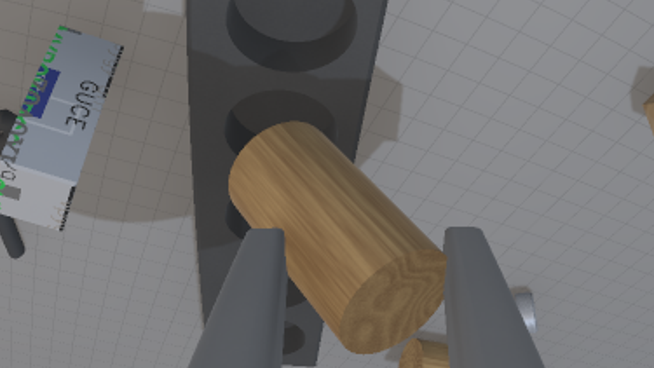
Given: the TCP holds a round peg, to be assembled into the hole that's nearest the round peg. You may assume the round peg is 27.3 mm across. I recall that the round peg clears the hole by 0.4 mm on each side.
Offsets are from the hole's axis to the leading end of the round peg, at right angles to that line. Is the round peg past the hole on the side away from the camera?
Yes
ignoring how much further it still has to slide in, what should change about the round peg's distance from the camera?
make it closer
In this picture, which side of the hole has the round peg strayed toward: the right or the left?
It has strayed toward the right.
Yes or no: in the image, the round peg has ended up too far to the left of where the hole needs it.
No
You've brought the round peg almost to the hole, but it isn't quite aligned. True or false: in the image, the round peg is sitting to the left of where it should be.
False
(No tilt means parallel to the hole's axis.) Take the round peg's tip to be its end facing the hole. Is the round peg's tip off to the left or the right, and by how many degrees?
The left, 31°
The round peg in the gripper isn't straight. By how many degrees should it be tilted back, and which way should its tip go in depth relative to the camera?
13°, tip toward the camera
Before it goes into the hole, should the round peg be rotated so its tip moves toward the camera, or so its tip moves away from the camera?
It should be rotated so its tip moves toward the camera.
